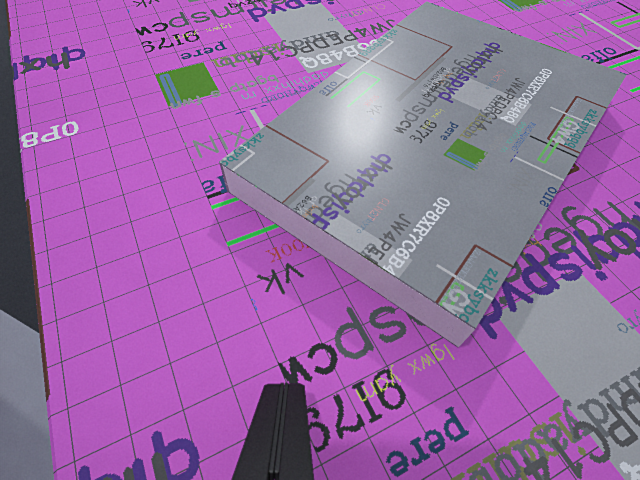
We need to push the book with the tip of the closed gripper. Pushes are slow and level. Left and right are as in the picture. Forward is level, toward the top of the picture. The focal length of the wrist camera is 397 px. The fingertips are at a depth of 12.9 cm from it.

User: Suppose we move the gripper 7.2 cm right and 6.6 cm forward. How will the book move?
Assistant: It slides, and turns counterclockwise by about 15° (seen from above).
